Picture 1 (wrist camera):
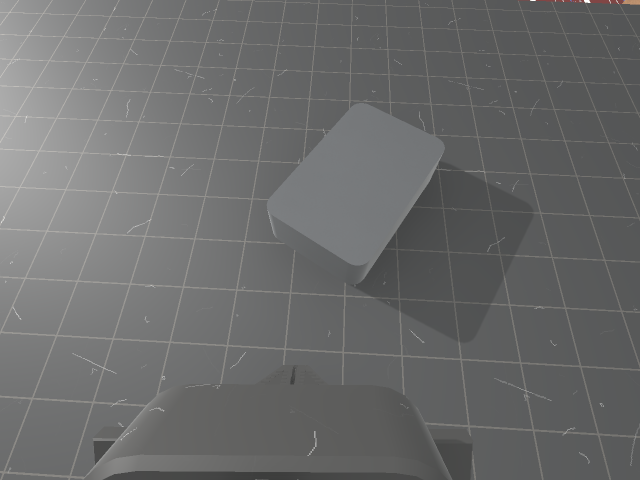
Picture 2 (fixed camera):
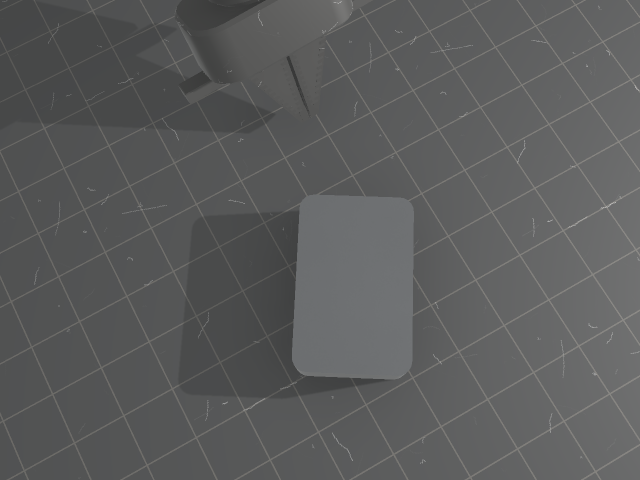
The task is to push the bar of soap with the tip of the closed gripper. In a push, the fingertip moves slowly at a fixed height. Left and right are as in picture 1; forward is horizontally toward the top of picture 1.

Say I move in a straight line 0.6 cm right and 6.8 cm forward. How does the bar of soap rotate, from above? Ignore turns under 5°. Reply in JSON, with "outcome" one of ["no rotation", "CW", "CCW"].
{"outcome": "CW"}

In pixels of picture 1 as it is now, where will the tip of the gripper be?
(310, 232)

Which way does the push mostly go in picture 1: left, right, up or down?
up

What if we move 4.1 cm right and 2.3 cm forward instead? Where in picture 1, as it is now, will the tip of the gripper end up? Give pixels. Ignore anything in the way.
(388, 320)
